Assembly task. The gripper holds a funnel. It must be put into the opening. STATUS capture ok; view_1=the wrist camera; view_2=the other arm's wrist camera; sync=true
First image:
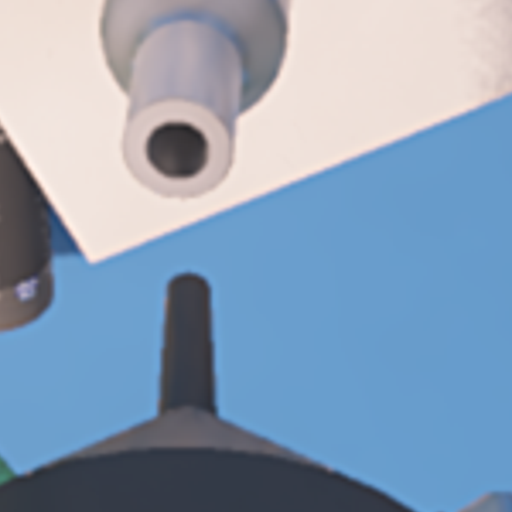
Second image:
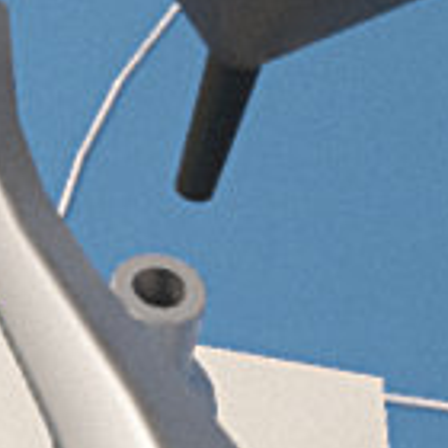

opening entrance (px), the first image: [177, 150]
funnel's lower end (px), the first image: [188, 291]
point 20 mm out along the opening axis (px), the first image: [164, 248]
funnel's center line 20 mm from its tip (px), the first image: [187, 406]
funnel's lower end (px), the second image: [194, 188]
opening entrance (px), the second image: [159, 287]
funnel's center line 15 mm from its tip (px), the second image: [220, 106]
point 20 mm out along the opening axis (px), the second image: [178, 191]
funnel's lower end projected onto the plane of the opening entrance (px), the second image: [169, 307]
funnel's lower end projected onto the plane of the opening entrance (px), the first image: [203, 169]
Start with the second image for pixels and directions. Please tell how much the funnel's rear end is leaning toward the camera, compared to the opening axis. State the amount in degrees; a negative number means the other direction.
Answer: 1
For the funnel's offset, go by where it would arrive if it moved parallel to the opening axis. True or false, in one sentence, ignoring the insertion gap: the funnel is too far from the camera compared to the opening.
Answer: False, it is not too far from the camera.
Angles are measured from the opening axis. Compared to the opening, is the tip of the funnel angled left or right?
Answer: Left.
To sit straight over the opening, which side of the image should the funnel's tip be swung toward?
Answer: Right
